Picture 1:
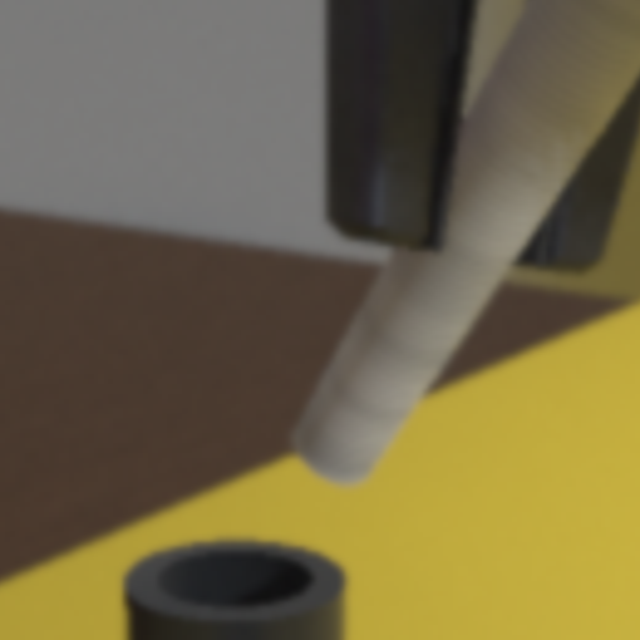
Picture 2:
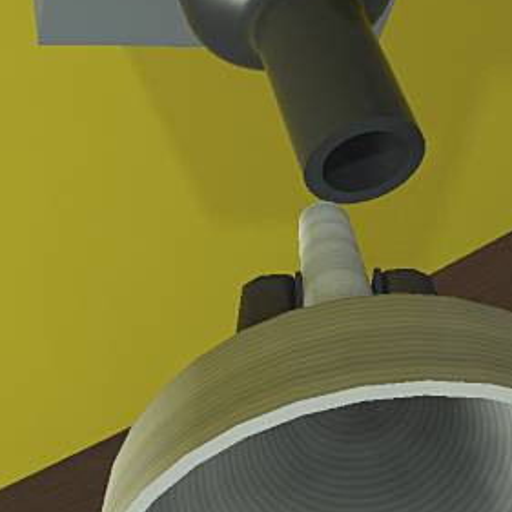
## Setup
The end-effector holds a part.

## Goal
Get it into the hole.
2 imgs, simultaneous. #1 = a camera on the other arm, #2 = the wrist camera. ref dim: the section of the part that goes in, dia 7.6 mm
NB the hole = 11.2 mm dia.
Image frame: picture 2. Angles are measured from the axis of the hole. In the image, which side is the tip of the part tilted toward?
Right
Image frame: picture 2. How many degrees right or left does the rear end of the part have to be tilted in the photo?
2° right.
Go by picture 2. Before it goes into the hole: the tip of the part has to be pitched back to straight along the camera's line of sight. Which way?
Toward the lens
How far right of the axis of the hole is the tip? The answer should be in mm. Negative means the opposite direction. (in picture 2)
-7
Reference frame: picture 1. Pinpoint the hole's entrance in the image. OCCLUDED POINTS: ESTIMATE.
[235, 578]
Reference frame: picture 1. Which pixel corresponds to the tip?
[332, 452]
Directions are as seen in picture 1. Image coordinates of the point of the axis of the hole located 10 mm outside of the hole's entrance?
[233, 441]
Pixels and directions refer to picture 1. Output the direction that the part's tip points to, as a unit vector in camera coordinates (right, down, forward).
[-0.42, 0.57, 0.71]
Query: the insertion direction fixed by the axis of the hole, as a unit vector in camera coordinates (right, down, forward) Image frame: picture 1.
[-0.02, 0.89, 0.45]
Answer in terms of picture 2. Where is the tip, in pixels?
[324, 225]
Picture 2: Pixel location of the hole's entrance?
[365, 162]
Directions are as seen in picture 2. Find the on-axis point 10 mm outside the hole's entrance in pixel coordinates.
[390, 224]
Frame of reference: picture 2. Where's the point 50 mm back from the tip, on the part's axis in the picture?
[368, 471]
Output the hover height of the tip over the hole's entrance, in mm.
8 mm
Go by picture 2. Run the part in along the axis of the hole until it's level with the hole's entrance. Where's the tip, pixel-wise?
[306, 173]
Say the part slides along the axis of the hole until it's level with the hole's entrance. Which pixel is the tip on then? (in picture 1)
[330, 561]
